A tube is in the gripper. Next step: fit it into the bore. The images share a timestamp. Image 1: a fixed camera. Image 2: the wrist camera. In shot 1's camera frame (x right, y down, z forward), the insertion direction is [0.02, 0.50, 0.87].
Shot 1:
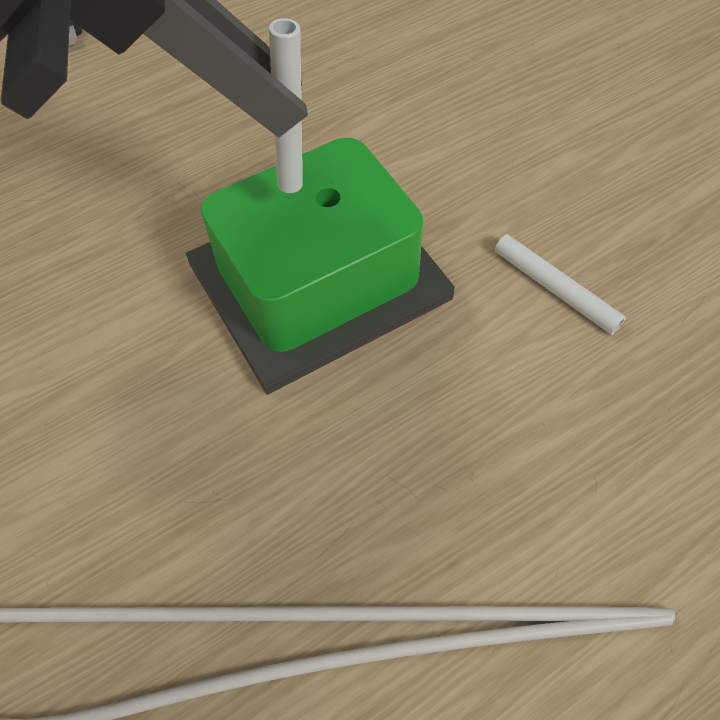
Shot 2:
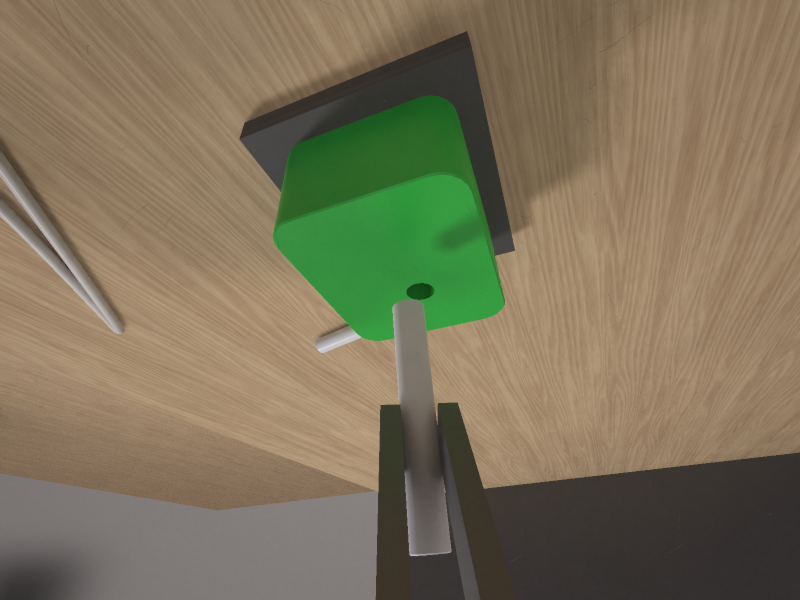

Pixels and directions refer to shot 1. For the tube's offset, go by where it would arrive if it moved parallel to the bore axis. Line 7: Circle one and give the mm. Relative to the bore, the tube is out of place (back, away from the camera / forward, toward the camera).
Forward, toward the camera, 5.6 mm

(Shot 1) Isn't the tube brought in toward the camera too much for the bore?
Yes

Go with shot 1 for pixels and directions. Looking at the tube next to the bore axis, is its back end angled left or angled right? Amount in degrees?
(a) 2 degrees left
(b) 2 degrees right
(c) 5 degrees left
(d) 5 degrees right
d

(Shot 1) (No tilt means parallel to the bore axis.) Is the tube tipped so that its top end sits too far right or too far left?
right

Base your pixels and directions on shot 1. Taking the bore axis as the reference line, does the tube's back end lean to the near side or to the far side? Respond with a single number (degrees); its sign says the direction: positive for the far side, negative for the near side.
2

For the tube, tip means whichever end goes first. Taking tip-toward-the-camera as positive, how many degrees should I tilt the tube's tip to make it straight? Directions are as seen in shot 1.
-2 degrees
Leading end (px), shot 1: (289, 183)
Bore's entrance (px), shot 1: (328, 197)
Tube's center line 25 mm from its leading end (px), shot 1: (287, 124)
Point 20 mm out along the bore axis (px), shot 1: (324, 156)
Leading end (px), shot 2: (408, 307)
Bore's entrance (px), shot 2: (420, 291)
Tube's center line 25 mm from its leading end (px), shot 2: (416, 396)
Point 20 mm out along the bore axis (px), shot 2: (424, 346)
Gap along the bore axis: 14.8 mm
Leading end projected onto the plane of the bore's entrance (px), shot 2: (405, 266)
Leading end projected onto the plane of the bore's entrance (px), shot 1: (294, 213)
